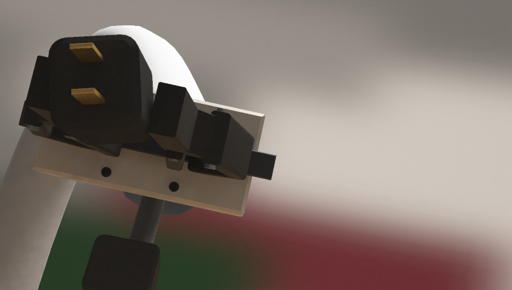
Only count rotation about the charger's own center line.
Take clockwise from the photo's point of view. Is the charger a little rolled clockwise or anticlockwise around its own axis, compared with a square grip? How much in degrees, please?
anticlockwise, 15.9°
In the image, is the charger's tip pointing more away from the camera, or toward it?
toward
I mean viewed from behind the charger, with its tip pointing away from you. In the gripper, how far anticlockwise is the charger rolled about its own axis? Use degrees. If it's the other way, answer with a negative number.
-15.9
